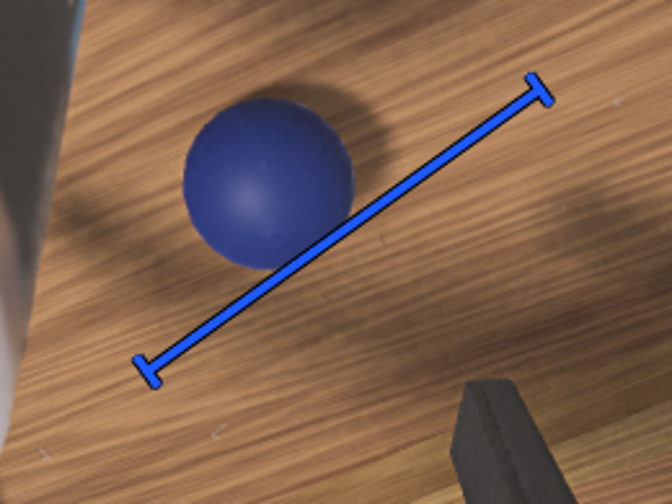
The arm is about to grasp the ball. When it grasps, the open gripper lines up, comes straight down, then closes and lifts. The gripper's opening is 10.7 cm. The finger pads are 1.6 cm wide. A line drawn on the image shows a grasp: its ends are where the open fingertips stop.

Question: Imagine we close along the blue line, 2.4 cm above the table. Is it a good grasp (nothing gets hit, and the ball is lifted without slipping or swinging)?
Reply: No.
